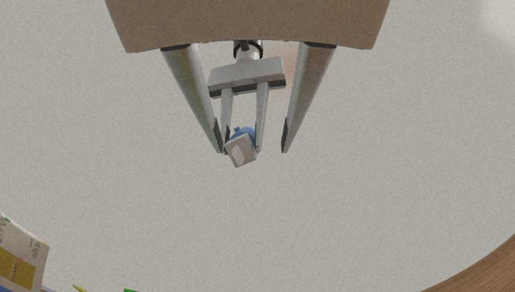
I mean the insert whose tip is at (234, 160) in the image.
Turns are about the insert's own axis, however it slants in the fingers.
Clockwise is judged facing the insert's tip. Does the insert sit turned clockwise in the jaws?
No
